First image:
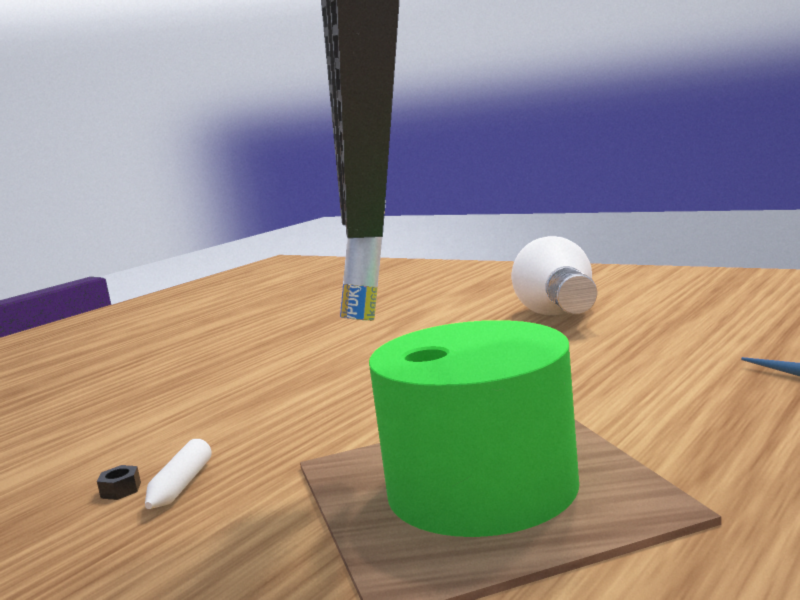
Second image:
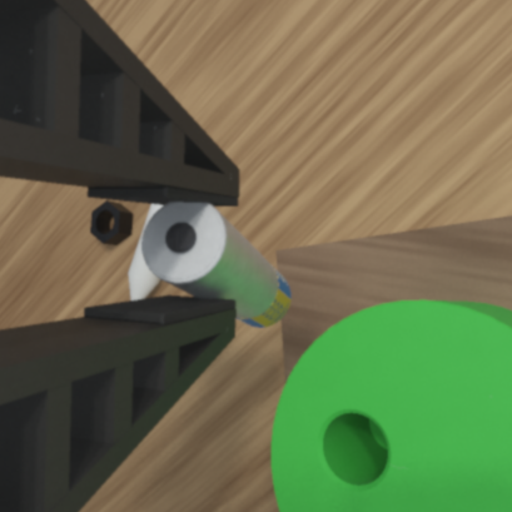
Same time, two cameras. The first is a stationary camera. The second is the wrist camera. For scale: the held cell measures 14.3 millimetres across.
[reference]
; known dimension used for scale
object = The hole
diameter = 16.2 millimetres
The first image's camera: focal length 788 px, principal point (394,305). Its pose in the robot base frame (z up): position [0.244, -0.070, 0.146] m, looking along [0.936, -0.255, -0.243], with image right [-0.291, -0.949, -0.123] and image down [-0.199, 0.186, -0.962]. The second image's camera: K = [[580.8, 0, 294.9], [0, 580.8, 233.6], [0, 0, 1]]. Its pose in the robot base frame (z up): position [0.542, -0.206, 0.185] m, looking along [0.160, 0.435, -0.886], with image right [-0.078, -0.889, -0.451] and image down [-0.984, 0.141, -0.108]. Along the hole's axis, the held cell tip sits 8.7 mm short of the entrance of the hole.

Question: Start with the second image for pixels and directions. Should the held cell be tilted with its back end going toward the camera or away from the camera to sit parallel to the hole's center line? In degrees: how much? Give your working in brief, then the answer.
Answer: Leading end at (262,298)
50 mm back along its center line: (182,238)
If it were straight, that would be at (108,294)
The difference has a component of 73.7 px toward the camera
At about 5.04 px/mm, that's 73.7 / 5.04 = 14.6 mm
Its back end leans asin(14.6 / 50) = 17° that way, so its leading end points away from the camera
So: 17° away
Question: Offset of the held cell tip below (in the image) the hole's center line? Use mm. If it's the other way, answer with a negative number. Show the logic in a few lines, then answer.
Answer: Leading end at (262,298), hole at (352,449)
Gap along the axis ≈ 8.7 mm
Pushed straight in, it lands at (279,298)
Its miss has a component of 163.8 px up in the image
Scale that way ≈ 4.26 px/mm
Offset = 163.8 / 4.26 = 38.5 mm
So: -38.5
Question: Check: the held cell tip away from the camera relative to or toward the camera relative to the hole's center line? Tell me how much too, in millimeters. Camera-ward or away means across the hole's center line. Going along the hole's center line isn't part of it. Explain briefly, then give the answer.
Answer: The second image: leading end at (262,298), hole at (352,449)
The first image: leading end at (357,319), hole at (425,353)
Let g be the gap along the axis, d the offset away from the second image's camera, and s the offset downward in the second image
s ≈ -38.4 mm
In the second image it looks 1.2 mm out along the axis: 0.42 g + 0.86 d + 0.29 s = 1.2
In the first image it looks 17.4 mm out along the axis: 0.95 g - 0.14 d - 0.27 s = 17.4
Solving: g = 8.9 mm, d = 10.0 mm
So: 10.0 mm away
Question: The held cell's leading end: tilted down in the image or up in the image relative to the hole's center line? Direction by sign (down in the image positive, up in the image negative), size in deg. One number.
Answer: 6
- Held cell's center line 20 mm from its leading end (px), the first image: (361,270)
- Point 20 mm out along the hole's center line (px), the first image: (419,302)
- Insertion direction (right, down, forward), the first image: [0.12, 0.96, 0.24]
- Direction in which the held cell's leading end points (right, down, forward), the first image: [-0.10, 1.00, 0.02]
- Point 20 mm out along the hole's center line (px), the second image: (316,471)
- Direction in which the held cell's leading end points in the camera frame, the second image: [0.20, 0.29, 0.94]
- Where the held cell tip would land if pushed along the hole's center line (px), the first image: (359,339)
